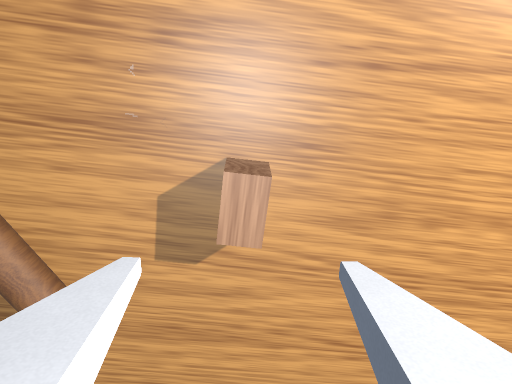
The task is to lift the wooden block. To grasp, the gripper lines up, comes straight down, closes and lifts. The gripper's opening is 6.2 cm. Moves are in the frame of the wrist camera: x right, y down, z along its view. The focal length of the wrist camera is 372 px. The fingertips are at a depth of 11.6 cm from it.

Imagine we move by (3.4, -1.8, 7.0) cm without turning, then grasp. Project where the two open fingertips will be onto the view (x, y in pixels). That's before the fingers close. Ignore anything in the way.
(252, 202) and (376, 205)

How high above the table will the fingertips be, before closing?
1.4 cm

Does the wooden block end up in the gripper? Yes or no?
No
